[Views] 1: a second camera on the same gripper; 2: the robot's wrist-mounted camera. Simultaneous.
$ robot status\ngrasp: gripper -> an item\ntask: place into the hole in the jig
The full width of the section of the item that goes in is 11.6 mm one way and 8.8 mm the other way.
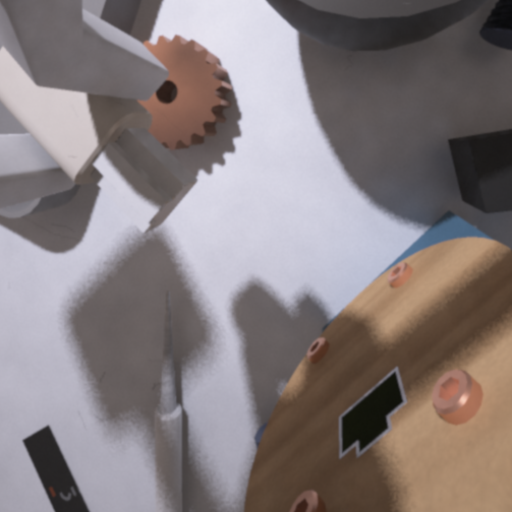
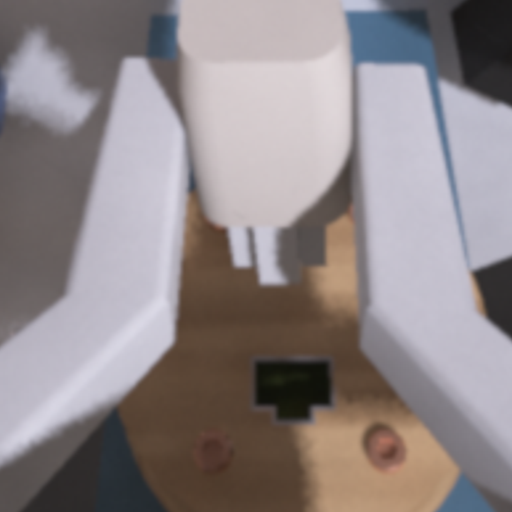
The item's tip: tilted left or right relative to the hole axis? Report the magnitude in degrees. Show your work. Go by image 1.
Tip at (172, 206)
30 mm back along its center line: (67, 100)
If it were straight, that would be at (70, 97)
The difference has a component of 3.8 px left
At about 5.23 px/mm, that's 3.8 / 5.23 = 0.7 mm
Its rear end leans asin(0.7 / 30) = 1° that way, so its tip points right
Answer: Right, 1°
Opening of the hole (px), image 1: (370, 410)
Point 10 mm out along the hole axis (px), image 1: (319, 356)
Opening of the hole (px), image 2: (292, 382)
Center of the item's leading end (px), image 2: (281, 243)
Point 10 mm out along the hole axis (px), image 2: (291, 356)
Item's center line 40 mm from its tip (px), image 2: (262, 45)
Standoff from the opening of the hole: 43.4 mm
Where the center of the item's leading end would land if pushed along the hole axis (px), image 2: (286, 381)
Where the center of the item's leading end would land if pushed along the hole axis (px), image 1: (365, 413)
